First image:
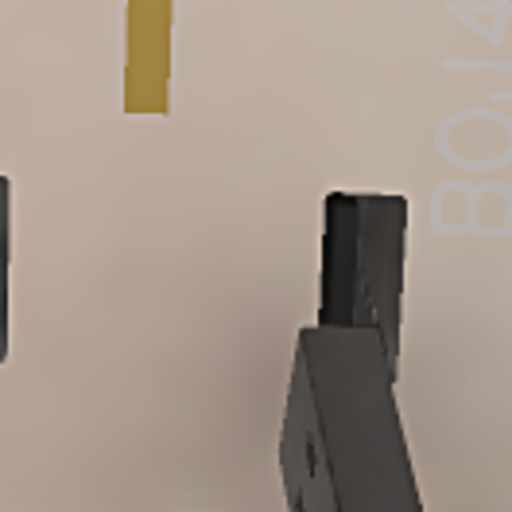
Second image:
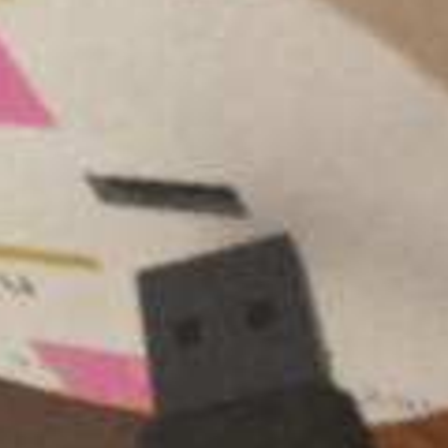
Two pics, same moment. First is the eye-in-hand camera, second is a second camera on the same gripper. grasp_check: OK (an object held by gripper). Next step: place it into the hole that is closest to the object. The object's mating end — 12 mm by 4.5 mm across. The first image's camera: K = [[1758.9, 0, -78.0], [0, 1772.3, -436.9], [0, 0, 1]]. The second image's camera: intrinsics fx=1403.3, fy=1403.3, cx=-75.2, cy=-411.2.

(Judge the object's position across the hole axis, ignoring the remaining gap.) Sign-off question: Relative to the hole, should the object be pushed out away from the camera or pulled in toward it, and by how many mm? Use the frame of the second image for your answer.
In toward the camera, 0.7 mm
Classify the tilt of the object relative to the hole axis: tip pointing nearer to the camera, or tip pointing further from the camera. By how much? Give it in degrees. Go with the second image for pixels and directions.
further, 13°
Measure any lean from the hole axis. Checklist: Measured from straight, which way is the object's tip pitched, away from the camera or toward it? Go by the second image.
The tip is pitched 13° away from the camera.
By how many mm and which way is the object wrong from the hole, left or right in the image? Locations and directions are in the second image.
4.8 mm right
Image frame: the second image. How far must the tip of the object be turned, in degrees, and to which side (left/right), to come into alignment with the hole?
18 degrees, right
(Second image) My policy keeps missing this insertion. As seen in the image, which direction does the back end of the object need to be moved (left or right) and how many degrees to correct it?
Left, 18 degrees
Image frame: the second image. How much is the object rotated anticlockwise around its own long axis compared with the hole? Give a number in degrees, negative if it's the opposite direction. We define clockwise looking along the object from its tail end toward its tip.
0
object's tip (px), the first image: (325, 390)
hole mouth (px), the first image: (361, 289)
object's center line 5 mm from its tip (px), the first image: (343, 471)
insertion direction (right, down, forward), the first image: [0.08, -0.16, 0.98]
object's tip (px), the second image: (219, 266)
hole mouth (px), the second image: (165, 195)
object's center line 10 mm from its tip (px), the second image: (245, 402)
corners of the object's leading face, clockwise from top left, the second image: (132, 269), (288, 228), (306, 263), (152, 302)
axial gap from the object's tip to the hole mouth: 3.8 mm
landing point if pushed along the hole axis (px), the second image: (227, 216)
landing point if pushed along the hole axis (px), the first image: (316, 350)
